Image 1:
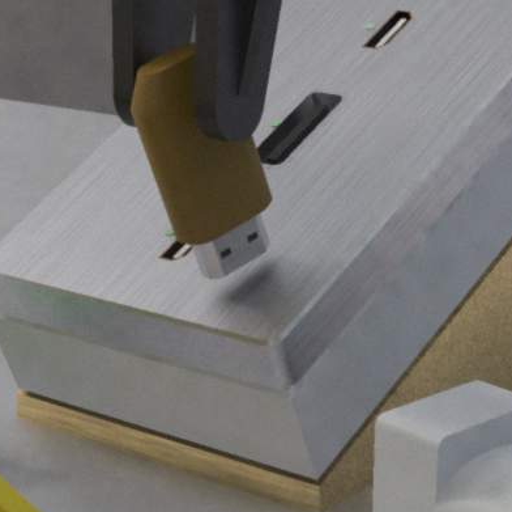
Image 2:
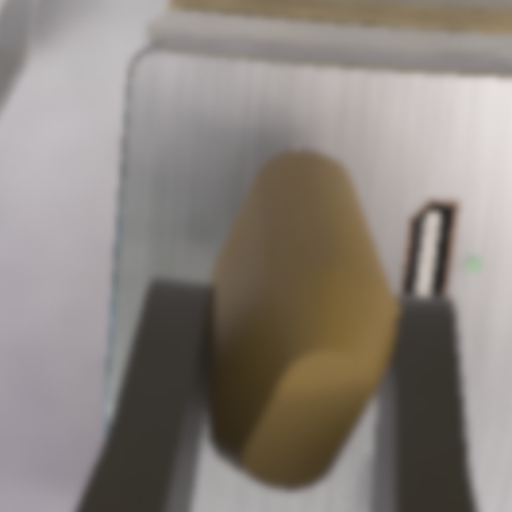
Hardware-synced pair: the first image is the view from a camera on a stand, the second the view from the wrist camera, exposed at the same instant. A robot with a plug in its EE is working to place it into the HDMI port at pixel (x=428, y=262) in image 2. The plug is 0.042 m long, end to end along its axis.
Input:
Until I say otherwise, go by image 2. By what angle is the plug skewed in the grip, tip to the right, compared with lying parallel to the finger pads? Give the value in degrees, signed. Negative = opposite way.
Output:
-7
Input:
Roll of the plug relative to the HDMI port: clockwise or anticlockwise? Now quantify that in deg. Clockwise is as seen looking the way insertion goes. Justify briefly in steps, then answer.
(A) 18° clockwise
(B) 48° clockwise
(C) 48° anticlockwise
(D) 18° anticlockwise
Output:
Across its tip, its midline runs from (256, 195) to (295, 209)
Matched to the HDMI port, that would run from (255, 201) to (297, 203)
So it's rolled about 18° clockwise
=> A
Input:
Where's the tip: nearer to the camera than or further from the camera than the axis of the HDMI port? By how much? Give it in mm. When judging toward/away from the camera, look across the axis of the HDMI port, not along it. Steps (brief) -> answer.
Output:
Image 2: tip at (276, 202), HDMI port at (428, 262)
Image 1: tip at (239, 262), HDMI port at (191, 237)
Let g be the gap along the axis, d the offset away from image 2's camera, and s the offset to the right in image 2
s ≈ -16.0 mm
In image 2 it looks -10.5 mm out along the axis: 0.35 g + 0.92 d + 0.18 s = -10.5
In image 1 it looks -7.2 mm out along the axis: 0.83 g + 0.44 d + 0.34 s = -7.2
Solving: g = 2.8 mm, d = -9.4 mm
=> Nearer, 9.4 mm
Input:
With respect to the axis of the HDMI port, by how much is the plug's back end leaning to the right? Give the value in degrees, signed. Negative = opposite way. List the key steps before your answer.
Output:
Tip at (276, 202)
30 mm back along its center line: (297, 343)
If it were straight, that would be at (255, 307)
The difference has a component of 38.4 px to the right
At about 12.74 px/mm, that's 38.4 / 12.74 = 3.0 mm
Its back end leans asin(3.0 / 30) = 6° that way, so its tip points to the left
=> 6
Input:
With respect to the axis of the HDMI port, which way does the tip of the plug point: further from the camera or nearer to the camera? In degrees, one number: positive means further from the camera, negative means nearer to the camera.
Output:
-7
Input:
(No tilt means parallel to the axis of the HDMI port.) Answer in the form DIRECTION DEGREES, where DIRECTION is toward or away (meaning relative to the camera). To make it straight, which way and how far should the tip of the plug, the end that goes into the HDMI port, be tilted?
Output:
away 7
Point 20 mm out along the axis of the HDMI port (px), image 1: (162, 153)
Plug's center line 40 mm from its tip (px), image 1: (173, 66)
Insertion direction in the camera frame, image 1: [0.27, 0.76, 0.60]
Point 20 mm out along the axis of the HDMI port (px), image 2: (447, 332)
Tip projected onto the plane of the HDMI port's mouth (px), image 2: (277, 195)
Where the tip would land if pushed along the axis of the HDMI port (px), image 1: (243, 274)
